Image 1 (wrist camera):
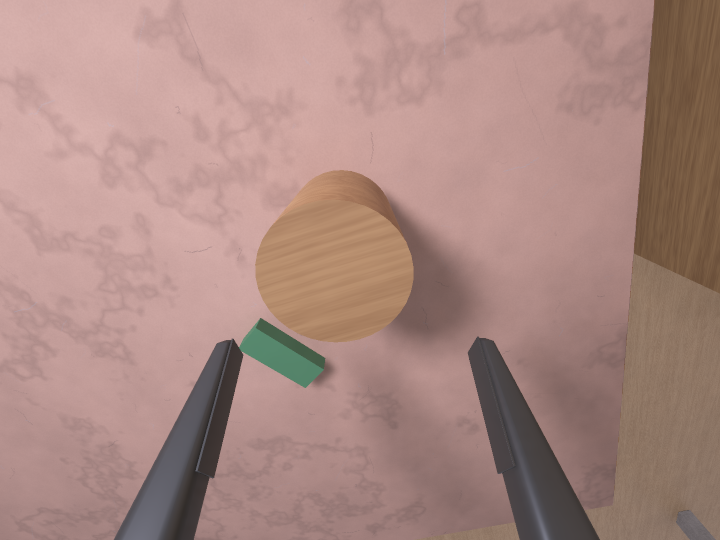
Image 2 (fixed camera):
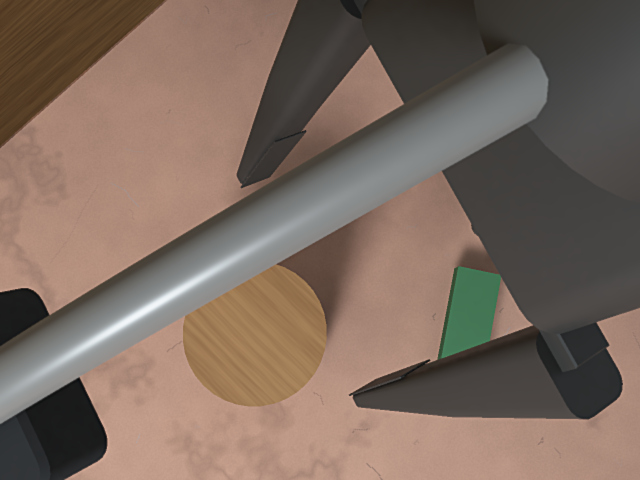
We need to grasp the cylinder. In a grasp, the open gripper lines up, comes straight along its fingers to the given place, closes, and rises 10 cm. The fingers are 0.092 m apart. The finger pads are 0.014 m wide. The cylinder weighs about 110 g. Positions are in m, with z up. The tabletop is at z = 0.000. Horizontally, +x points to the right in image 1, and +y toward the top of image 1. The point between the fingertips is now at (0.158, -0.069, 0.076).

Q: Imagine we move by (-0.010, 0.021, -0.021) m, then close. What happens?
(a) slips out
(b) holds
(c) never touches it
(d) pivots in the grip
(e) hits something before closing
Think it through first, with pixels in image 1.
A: Open fingertips: (223, 276) and (440, 275)
Their height above the table: 0.055 m
Way in: clear.
The fingers overlap it by 0.022 m from their tips.
Width at the pads: 0.056 m
Once gripped, the pads press on it about 5° from head-on.
Weight: about 110 g
Center of mass: (339, 244)
The pads can hold that.
Answer: b
